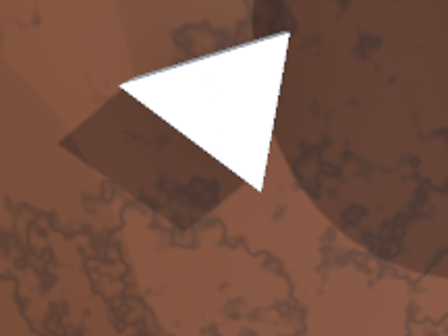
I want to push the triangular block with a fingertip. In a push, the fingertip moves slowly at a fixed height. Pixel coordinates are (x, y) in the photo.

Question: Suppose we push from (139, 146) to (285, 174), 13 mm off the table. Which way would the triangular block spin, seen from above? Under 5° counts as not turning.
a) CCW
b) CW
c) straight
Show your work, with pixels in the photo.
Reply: In the photo, it goes mostly right.
The center of mass is at (225, 100).
The push's line passes below the center of mass.
Pushing right, below the center of mass, turns it counterclockwise.
Answer: a
